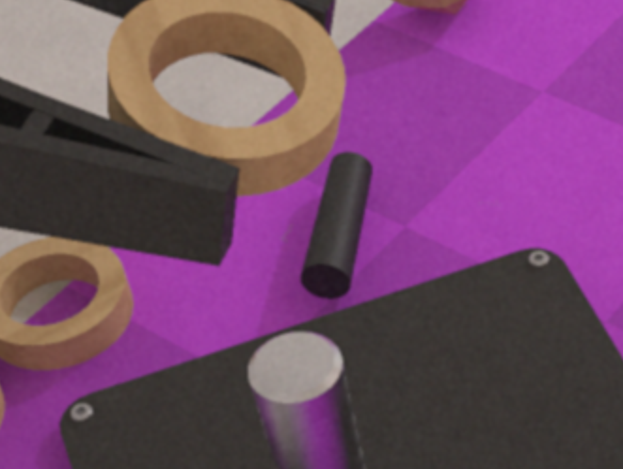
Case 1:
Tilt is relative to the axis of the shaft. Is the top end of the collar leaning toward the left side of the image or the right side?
Right side
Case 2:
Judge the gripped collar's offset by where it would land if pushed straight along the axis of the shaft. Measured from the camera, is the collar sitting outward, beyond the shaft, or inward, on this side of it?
Inward
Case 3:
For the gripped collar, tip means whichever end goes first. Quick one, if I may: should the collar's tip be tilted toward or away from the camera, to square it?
Toward
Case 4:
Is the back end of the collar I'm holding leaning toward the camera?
Yes.
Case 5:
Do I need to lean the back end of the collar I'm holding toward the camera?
No.
